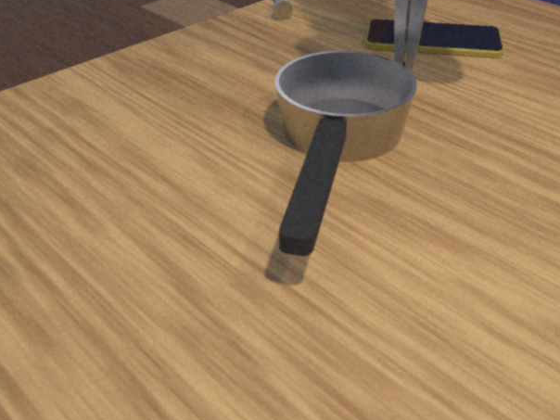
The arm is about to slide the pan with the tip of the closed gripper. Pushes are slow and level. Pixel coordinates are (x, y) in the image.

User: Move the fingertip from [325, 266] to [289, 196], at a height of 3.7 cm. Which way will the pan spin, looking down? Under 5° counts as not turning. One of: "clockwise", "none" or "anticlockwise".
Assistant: clockwise

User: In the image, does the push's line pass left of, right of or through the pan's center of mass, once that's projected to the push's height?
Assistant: Left of it

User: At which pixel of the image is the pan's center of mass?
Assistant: [341, 118]

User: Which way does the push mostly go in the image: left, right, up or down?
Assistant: up
